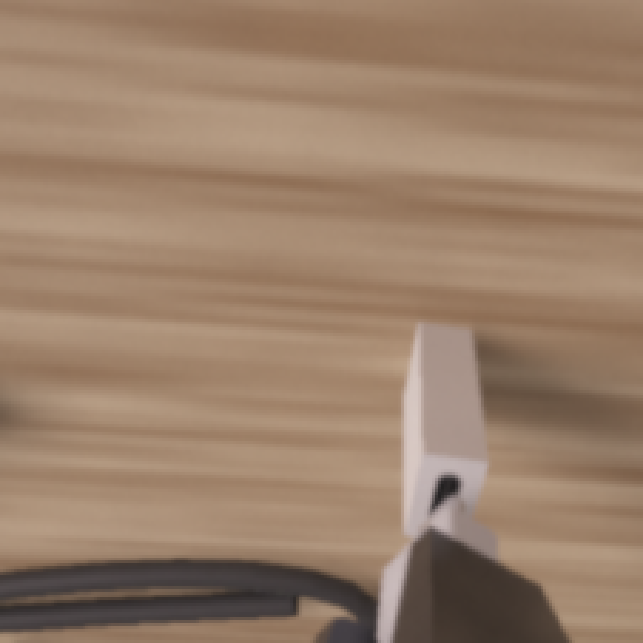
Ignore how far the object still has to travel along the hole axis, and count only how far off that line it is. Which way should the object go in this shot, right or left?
It should go right.

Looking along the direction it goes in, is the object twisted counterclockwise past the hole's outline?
No.

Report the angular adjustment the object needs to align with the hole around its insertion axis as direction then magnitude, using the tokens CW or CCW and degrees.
CCW 27.3
